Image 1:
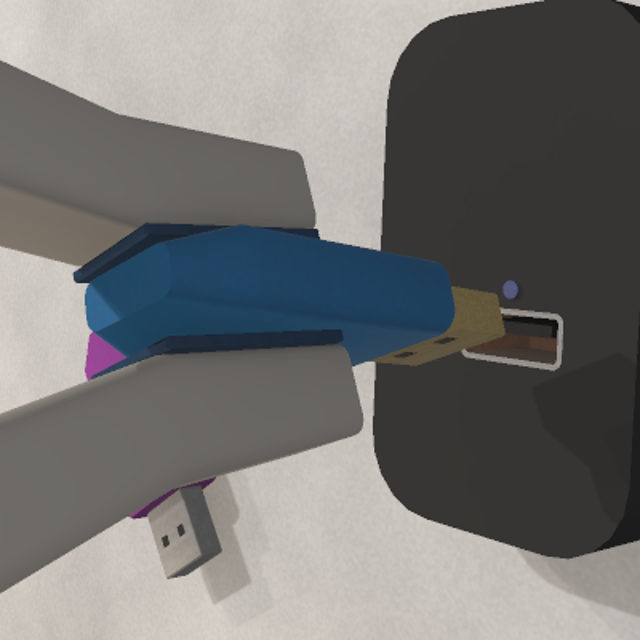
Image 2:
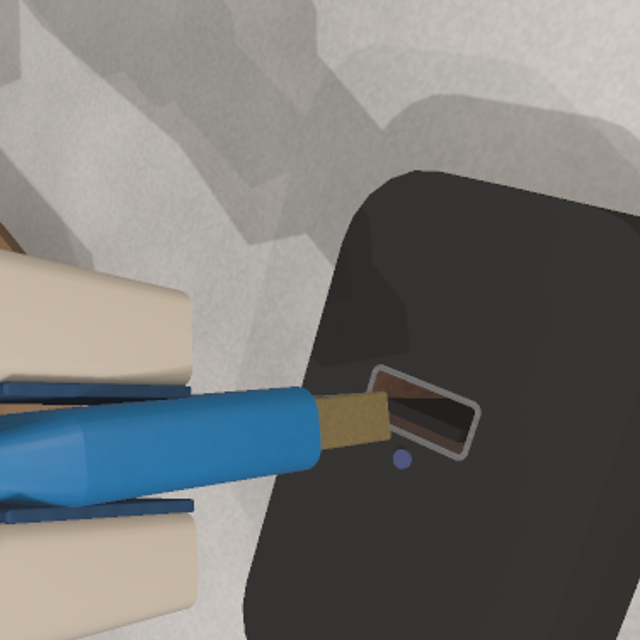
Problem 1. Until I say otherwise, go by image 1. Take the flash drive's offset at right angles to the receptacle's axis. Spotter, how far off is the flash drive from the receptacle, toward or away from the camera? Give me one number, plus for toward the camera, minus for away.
+1.1 mm

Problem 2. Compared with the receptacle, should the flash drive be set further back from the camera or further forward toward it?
Further back

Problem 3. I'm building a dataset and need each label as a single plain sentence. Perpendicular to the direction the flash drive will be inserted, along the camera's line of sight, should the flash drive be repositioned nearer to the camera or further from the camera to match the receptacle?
It should be repositioned further from the camera.

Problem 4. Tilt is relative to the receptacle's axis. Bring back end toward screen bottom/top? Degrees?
Toward screen bottom, 6°

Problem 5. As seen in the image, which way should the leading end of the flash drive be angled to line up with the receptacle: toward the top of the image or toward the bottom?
top

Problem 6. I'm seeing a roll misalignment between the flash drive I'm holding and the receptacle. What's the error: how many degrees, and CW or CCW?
22° CCW

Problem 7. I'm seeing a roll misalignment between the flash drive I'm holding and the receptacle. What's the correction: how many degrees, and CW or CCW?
22° CW

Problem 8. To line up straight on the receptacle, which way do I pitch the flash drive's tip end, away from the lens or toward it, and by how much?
Toward the lens, 3°

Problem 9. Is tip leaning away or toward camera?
away

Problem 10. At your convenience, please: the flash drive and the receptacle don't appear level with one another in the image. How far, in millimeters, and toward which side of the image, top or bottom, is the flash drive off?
Toward the top, 0.9 mm

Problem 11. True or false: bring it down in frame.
True
